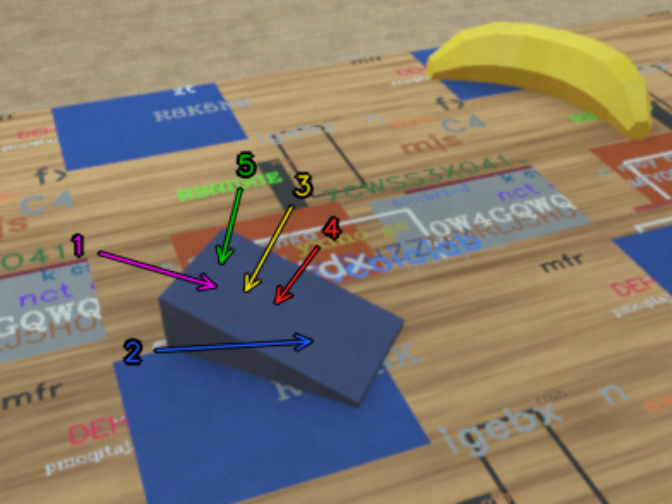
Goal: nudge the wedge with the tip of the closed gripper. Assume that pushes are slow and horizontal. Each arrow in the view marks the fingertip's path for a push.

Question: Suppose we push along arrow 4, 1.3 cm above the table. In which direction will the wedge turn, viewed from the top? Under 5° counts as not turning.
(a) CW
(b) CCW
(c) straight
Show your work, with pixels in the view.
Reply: The push goes from [317, 247] to [276, 302].
In the view, it goes mostly down.
The center of mass is at [262, 312]. Projected to the push's height, it's at [261, 303].
The push's line passes right of the center of mass.
Pushing down, right of the center of mass, turns it clockwise.
Answer: a
